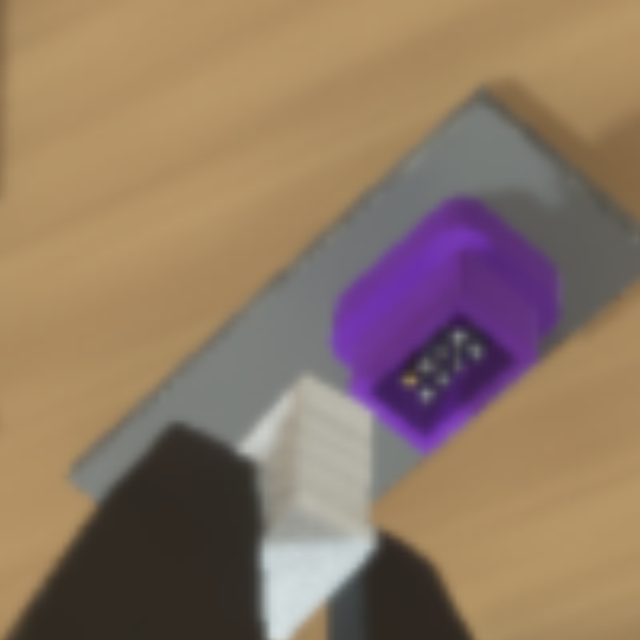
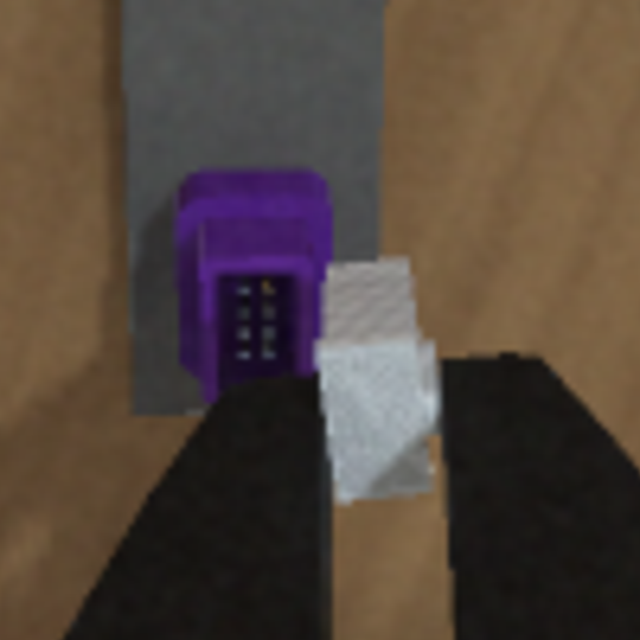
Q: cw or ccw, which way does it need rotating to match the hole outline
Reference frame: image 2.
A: cw
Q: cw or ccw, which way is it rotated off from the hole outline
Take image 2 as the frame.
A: ccw
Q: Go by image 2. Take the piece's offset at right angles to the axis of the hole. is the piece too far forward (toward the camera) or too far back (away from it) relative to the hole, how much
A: too far forward, 5.7 mm
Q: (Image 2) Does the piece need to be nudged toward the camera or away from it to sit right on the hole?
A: Away from it
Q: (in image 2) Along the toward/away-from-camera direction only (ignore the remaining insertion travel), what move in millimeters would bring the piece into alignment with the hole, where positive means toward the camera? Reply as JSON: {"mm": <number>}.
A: {"mm": -5.7}
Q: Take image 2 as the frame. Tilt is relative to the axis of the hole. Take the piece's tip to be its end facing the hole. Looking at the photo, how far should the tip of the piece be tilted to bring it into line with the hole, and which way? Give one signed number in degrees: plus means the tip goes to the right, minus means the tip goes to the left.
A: -4°
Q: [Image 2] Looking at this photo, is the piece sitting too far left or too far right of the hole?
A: It's sitting too far right.
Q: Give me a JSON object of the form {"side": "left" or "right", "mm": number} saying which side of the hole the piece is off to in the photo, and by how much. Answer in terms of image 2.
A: {"side": "right", "mm": 9.6}
